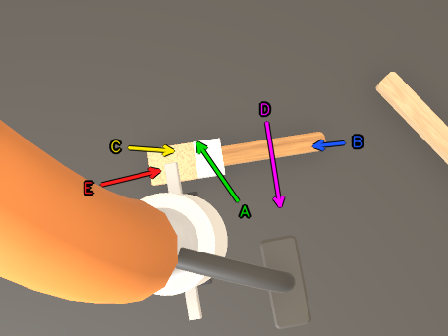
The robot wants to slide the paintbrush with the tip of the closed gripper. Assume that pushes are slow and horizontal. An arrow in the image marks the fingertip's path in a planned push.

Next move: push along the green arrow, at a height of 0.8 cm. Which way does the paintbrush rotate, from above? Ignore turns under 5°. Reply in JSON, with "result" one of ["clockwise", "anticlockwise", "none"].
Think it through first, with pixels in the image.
The push goes from (237, 200) to (198, 143).
In the image, it goes mostly up.
The center of mass is at (225, 156).
The push's line passes left of the center of mass.
Pushing up, left of the center of mass, turns it clockwise.
Answer: {"result": "clockwise"}
